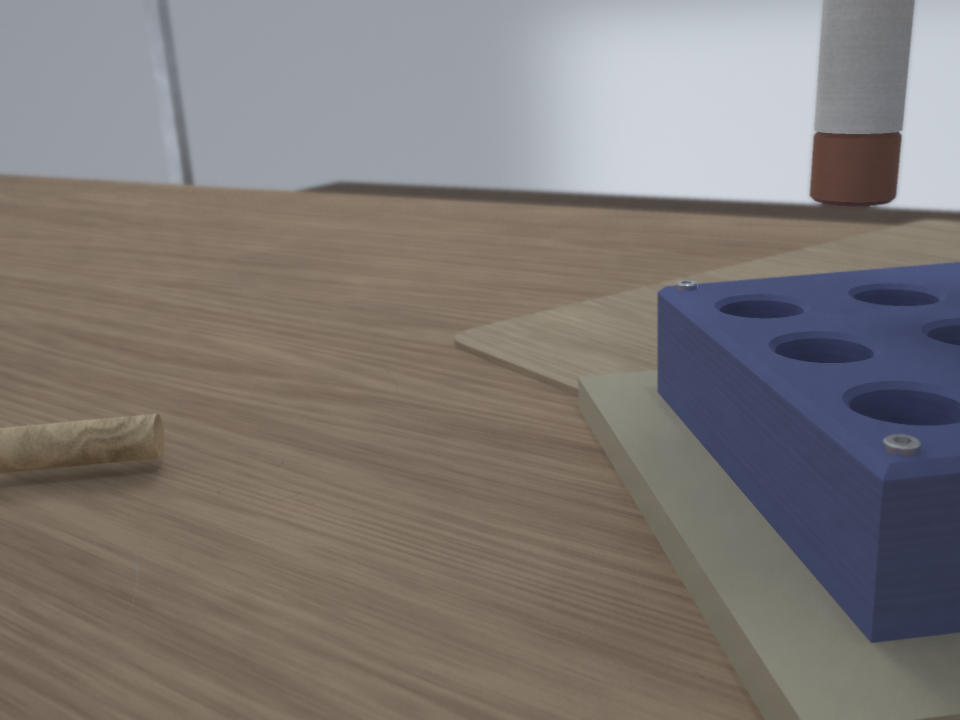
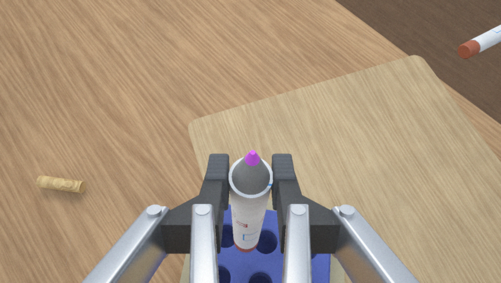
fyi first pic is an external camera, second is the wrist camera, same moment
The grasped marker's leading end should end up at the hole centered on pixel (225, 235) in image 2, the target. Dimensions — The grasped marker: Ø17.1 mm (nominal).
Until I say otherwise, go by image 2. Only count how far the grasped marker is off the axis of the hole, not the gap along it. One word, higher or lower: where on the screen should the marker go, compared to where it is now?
higher
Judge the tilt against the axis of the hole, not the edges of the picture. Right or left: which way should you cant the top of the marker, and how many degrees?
Left, 2 degrees
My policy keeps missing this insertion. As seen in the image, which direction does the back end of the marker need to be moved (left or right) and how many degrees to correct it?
Left, 2 degrees
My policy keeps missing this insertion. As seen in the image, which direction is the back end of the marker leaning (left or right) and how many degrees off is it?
Right, 2 degrees
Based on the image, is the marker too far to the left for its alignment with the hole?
No
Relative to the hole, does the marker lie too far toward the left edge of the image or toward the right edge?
It lies too far toward the right edge.
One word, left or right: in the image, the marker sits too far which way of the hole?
right
